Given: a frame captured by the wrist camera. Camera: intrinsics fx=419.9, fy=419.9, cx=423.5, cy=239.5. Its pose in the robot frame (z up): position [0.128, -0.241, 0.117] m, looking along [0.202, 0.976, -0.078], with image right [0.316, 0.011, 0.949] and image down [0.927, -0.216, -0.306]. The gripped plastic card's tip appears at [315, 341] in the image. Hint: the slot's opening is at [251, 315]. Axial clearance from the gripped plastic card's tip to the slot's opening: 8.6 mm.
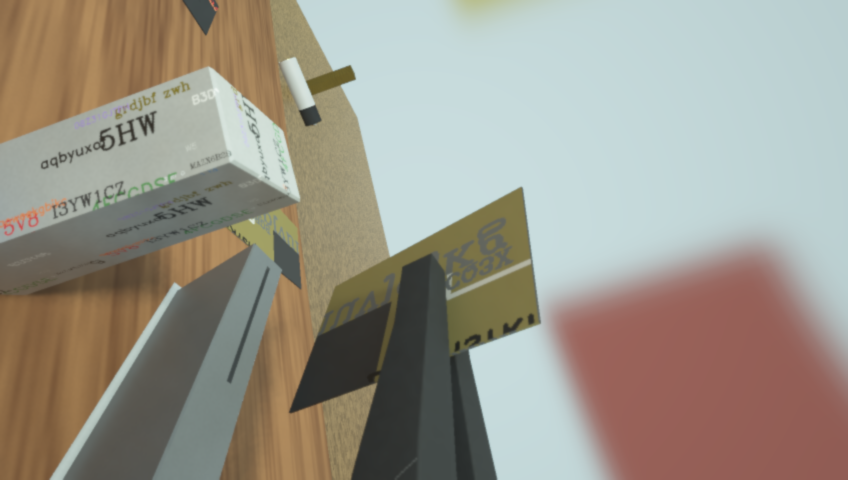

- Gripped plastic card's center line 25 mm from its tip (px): [365, 318]
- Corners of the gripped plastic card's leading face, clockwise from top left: [333, 289], [335, 290], [291, 409], [289, 408]
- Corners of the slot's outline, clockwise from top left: [266, 267], [269, 269], [231, 381], [227, 378]
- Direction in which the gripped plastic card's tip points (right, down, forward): [-0.78, 0.42, 0.46]
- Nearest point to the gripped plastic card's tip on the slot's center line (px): [271, 304]

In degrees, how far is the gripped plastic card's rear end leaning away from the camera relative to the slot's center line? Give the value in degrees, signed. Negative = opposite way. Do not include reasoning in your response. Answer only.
-16

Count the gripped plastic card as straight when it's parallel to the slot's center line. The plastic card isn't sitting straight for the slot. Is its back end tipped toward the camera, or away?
Toward

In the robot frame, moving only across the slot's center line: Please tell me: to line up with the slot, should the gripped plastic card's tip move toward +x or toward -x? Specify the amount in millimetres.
20.3 mm -x

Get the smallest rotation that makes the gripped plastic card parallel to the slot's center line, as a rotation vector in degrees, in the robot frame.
[-16, 2, -3]

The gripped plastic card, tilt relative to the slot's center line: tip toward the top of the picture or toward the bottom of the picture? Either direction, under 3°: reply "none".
none

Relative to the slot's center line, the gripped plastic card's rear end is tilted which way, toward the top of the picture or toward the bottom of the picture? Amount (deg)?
1° down

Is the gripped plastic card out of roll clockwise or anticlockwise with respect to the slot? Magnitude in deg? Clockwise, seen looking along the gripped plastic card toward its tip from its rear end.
1° clockwise

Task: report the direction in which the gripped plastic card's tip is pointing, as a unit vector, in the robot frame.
[0.24, 0.35, -0.91]

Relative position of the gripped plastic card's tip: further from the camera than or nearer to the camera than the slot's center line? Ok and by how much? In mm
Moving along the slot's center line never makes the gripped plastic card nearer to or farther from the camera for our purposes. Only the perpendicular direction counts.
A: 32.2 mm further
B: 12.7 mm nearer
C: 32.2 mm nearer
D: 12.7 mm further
D

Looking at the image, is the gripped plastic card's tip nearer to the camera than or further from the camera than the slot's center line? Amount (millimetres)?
12.7 mm further

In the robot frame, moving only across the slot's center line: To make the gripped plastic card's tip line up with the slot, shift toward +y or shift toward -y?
-y
